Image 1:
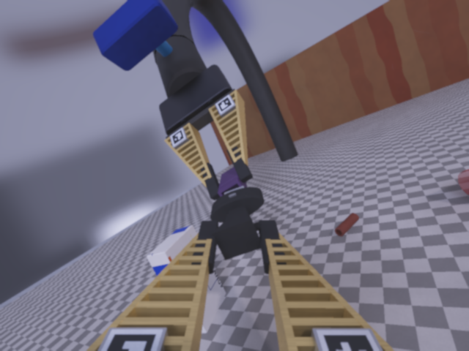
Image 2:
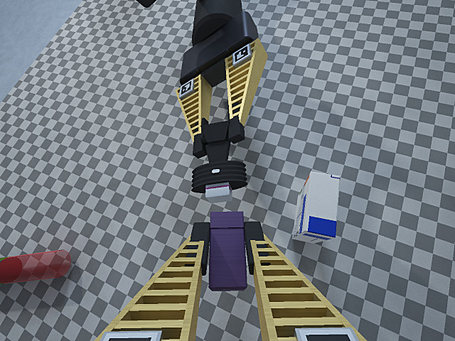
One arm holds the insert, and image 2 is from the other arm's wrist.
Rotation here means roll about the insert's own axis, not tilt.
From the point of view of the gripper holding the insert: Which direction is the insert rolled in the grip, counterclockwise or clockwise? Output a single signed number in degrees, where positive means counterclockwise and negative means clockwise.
21.3

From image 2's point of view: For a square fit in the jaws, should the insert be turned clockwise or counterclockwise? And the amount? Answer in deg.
counterclockwise, 21.3 degrees

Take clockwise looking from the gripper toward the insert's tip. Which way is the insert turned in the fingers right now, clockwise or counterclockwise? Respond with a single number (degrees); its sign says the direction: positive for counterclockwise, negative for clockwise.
21.3

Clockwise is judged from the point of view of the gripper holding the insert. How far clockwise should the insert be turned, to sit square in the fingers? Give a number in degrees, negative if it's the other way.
21.3
